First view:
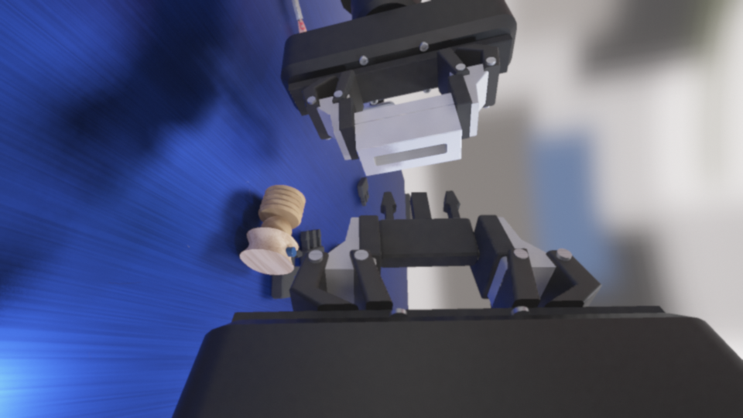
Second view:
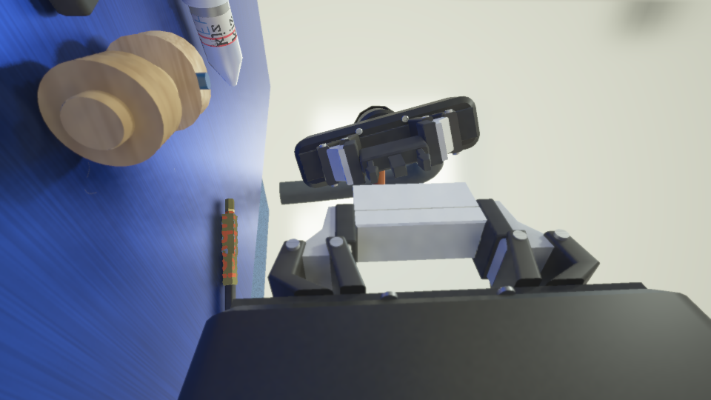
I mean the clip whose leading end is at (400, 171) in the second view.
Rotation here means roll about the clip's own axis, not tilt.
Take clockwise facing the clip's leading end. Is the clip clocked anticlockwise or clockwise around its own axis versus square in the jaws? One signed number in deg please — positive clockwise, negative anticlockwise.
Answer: 2
